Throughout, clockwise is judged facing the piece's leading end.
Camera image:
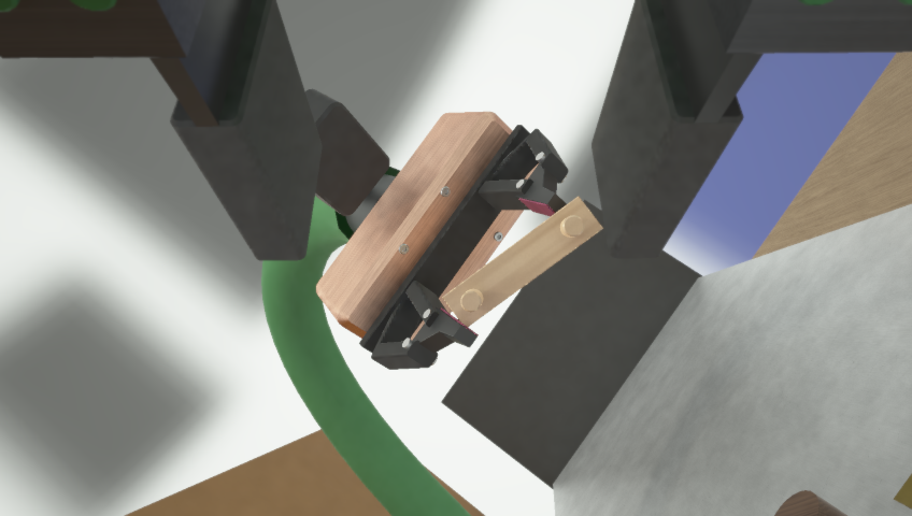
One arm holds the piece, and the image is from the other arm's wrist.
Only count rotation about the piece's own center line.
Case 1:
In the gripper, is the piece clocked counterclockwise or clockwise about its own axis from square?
Clockwise
